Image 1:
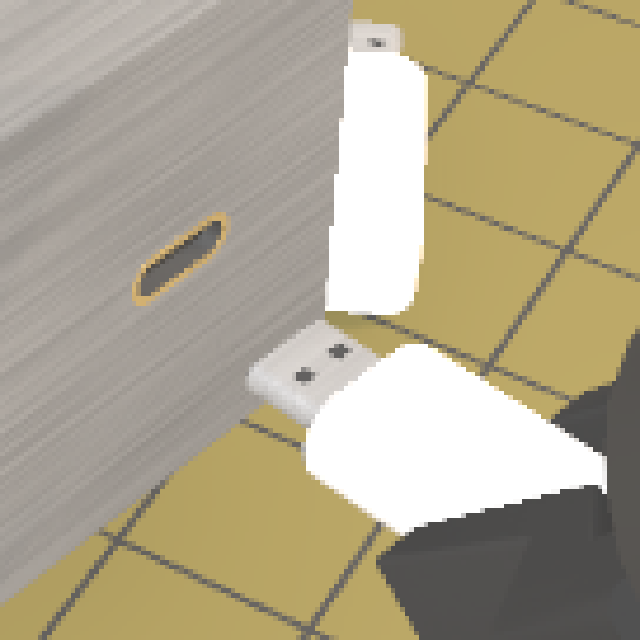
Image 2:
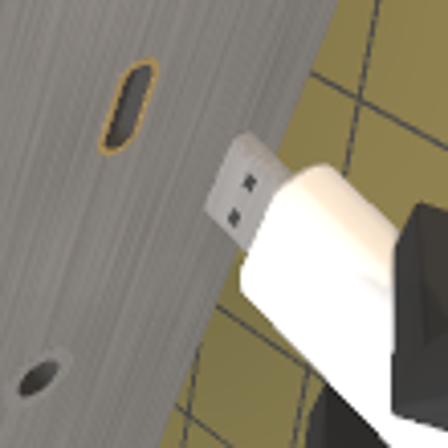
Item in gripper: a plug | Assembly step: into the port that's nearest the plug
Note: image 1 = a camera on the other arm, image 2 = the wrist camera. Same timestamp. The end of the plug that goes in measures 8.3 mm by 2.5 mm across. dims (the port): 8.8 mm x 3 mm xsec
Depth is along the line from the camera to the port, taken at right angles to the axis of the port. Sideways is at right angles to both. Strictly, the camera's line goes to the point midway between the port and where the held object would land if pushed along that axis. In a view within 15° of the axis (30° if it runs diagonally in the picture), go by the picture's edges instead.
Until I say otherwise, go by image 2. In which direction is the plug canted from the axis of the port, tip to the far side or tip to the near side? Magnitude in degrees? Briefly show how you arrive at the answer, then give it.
If it were straight, the plug would be seen about 62° from end-on
It's seen about 61° from end-on
Its tail end leans 62 - 61 = 1° to the near side, so its tip points to the far side
Answer: 1° to the far side

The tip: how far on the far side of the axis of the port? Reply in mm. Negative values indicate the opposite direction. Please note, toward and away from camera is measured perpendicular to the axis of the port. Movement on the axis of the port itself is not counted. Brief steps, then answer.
Image 2: tip at [226, 170], port at [128, 107]
Image 1: tip at [283, 352], port at [180, 258]
Let g be the gap along the axis, d the offset away from image 2's camera, and s the offset downward in image 2
s ≈ -1.9 mm
In image 2 it looks 9.0 mm out along the axis: 0.84 g + 0.54 d = 9.0
In image 1 it looks 1.5 mm across the axis (down is positive): 0.99 d + 0.12 s = 1.5
Solving: g = 9.6 mm, d = 1.7 mm
Answer: 1.7

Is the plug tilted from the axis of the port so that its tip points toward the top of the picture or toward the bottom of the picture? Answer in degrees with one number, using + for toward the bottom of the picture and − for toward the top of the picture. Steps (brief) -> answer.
Tip at [226, 170]
10 mm back along its center line: [308, 251]
If it were straight, that would be at [309, 251]
The difference has a component of 1.0 px toward the bottom of the picture
At about 13.14 px/mm, that's 1.0 / 13.14 = 0.1 mm
Its tail end leans asin(0.1 / 10) = 1° that way, so its tip points toward the top of the picture
Answer: -1

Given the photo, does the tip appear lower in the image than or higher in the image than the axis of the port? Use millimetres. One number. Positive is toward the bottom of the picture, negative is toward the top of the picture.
-1.9

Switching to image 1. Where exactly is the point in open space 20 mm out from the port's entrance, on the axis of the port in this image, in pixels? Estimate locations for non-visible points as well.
[405, 406]

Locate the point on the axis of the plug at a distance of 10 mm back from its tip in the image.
[397, 428]

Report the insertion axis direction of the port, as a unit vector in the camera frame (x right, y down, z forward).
[-0.67, -0.40, 0.62]

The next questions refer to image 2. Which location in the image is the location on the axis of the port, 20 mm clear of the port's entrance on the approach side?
[289, 266]

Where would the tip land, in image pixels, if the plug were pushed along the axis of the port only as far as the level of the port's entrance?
[153, 99]

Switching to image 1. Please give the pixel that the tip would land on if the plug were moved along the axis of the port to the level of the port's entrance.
[180, 284]
